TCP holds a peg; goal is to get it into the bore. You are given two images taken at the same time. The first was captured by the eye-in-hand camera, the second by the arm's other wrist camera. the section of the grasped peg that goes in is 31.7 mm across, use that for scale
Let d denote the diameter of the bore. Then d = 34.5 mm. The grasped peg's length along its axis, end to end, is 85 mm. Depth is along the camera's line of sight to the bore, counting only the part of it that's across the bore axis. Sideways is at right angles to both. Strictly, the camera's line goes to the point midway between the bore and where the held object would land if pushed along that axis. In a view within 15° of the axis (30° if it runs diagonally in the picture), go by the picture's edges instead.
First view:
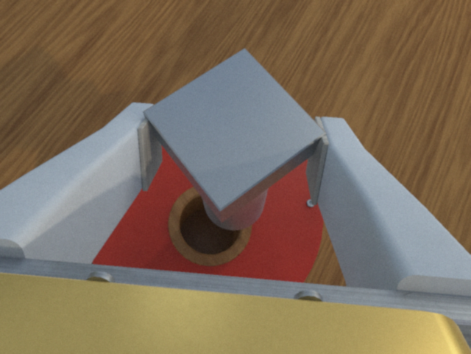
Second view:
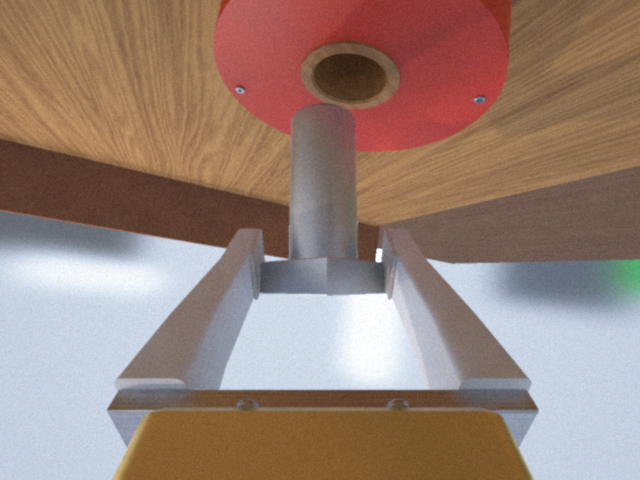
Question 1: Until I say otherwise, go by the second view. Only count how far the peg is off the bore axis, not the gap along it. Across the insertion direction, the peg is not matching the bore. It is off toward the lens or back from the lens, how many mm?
Back from the lens, 9 mm.
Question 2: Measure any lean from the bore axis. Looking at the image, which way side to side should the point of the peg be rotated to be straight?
Right
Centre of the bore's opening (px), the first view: x=210, y=222
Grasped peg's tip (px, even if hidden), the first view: x=234, y=201
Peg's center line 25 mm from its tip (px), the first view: x=234, y=185
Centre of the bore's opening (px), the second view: x=349, y=81
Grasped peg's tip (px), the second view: x=323, y=118
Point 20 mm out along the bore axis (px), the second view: x=344, y=120
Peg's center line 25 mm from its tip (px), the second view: x=323, y=167
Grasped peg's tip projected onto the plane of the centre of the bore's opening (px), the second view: x=327, y=90
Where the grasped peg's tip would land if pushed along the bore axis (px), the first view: x=230, y=209
